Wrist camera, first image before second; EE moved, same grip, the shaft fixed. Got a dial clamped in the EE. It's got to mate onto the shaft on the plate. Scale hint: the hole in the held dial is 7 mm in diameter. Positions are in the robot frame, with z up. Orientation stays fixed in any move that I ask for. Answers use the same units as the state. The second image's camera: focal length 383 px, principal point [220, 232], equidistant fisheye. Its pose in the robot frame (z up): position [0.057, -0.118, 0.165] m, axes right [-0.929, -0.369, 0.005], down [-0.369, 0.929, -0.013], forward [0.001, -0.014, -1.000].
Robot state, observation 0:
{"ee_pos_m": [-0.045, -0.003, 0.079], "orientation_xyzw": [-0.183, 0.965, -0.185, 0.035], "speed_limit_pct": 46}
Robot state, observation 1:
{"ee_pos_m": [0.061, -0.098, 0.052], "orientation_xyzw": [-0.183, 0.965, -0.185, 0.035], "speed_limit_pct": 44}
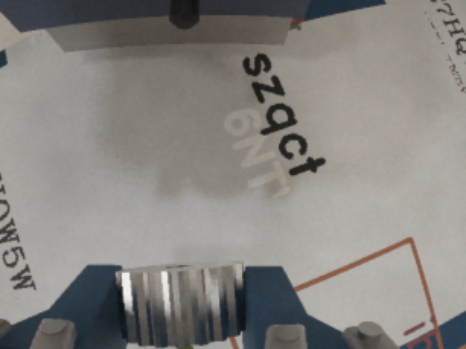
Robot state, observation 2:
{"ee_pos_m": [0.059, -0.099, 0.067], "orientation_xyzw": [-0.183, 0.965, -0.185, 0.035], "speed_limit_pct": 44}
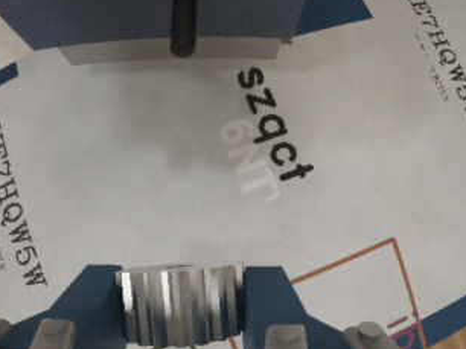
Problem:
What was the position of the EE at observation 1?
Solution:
[0.061, -0.098, 0.052]
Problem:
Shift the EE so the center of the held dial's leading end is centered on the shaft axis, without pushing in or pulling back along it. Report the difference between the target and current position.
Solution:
[0.000, 0.000, 0.001]
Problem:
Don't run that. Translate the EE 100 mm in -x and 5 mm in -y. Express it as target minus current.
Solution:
[-0.100, -0.005, 0.000]
